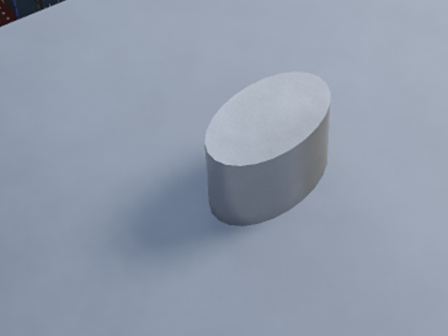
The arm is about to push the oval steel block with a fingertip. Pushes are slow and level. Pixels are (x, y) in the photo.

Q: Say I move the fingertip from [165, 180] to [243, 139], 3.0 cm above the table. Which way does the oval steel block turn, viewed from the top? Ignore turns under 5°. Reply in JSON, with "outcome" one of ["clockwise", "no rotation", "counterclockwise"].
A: {"outcome": "no rotation"}
